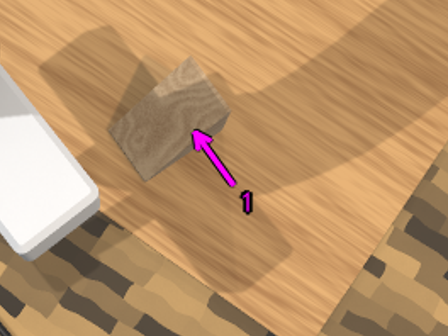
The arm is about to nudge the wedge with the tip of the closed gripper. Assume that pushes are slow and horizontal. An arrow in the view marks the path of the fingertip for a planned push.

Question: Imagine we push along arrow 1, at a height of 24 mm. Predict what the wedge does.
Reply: It slides along with almost no turn.
